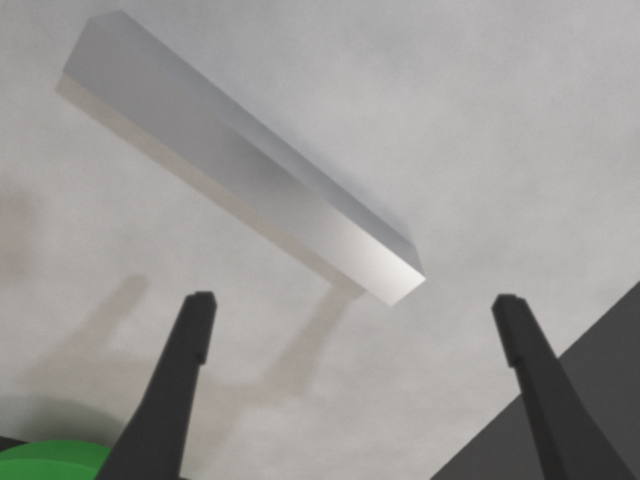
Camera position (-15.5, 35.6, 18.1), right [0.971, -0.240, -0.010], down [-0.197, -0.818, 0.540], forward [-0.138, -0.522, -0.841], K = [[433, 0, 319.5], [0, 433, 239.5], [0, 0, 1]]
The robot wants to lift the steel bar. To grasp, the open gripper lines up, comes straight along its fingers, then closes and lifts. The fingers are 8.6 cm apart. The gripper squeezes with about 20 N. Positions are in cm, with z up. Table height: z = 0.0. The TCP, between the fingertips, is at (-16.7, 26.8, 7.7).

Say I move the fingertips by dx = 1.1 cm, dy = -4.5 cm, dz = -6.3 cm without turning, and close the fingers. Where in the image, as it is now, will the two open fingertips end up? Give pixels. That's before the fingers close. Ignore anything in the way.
(299, 278) and (477, 279)

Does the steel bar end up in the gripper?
No
